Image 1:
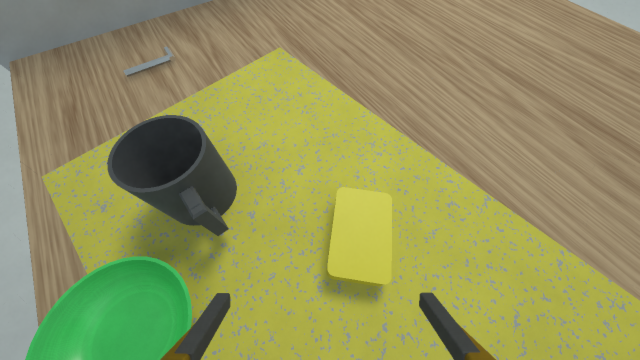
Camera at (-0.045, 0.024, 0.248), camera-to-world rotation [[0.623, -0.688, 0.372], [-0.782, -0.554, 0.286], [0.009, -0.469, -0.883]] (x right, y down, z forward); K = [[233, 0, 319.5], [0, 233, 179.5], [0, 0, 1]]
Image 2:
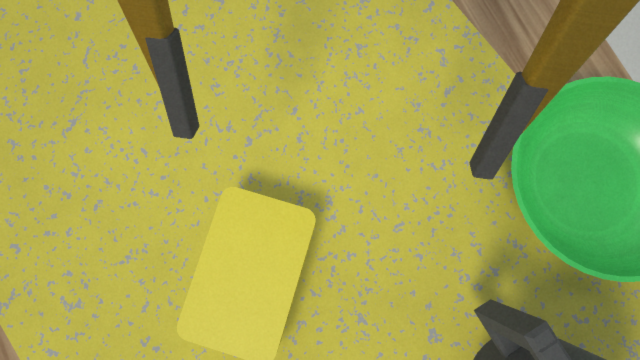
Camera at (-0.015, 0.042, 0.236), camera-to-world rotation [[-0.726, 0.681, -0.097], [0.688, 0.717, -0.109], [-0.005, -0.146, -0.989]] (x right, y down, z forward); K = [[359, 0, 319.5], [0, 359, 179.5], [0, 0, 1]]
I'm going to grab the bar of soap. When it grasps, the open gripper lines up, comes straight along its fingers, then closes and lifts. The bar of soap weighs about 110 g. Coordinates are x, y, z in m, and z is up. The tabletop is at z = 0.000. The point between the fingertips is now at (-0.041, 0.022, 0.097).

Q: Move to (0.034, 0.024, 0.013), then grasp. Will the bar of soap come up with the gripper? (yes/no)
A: yes
